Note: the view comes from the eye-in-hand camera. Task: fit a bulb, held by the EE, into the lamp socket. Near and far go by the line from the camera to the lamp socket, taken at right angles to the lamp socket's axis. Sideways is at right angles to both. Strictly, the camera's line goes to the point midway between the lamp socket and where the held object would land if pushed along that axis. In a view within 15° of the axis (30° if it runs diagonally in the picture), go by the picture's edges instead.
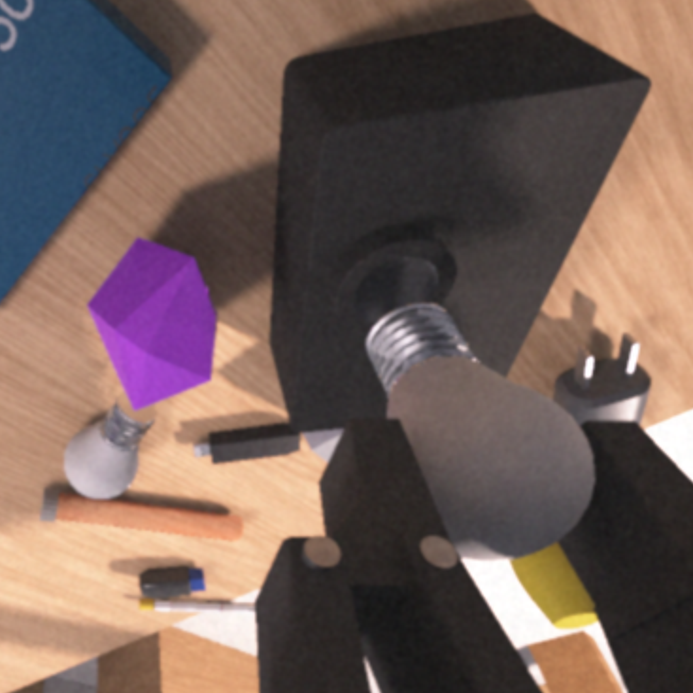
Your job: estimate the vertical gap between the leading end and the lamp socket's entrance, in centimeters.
1.4
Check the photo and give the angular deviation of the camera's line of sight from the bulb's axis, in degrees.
46
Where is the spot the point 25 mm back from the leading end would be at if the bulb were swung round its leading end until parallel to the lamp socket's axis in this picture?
(451, 420)
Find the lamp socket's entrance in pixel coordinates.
(394, 291)
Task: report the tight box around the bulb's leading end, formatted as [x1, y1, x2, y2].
[368, 303, 446, 359]
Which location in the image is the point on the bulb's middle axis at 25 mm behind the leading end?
(451, 420)
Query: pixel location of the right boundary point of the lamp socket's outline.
(436, 270)
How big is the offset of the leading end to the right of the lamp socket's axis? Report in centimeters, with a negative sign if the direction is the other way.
-0.2
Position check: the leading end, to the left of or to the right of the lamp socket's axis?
left
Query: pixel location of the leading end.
(406, 332)
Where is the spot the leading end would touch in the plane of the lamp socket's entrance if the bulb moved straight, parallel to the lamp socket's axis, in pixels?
(386, 292)
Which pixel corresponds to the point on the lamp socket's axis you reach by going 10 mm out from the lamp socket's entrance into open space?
(409, 319)
